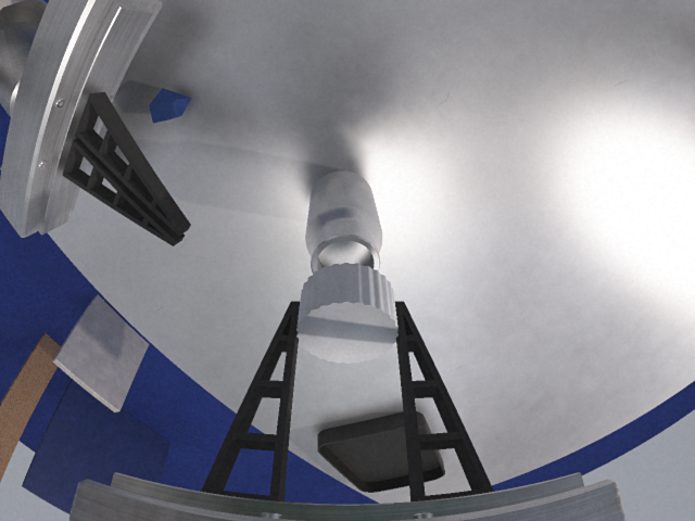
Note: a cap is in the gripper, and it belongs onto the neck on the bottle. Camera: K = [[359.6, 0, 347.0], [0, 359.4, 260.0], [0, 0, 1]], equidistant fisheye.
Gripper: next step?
Swing the cap's rear end 2 degrees to the right and 7 degrees toward the viewer, pivoting on its leading end. Shift the cap 1.5 mm away from the viewer. Then slide it straight on.
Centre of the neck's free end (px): (345, 265)
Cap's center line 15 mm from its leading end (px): (347, 327)
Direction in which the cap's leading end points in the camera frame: [0.00, -0.65, 0.76]
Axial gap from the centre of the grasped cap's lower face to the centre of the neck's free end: 24.1 mm
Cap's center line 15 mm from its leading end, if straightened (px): (348, 324)
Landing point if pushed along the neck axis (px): (345, 262)
